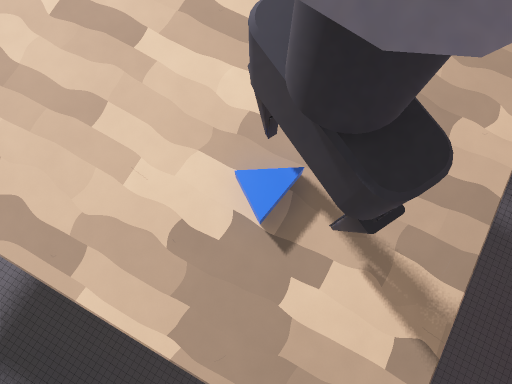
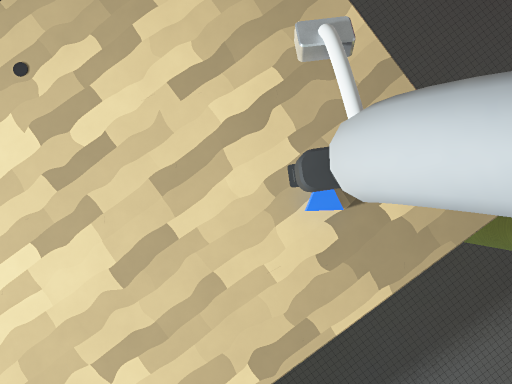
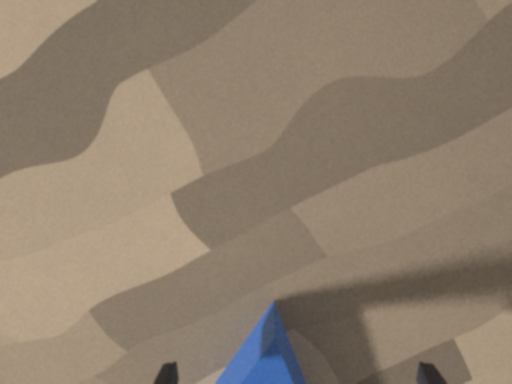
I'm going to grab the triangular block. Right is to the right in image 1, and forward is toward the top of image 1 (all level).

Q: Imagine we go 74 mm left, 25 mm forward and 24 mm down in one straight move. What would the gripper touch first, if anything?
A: The triangular block
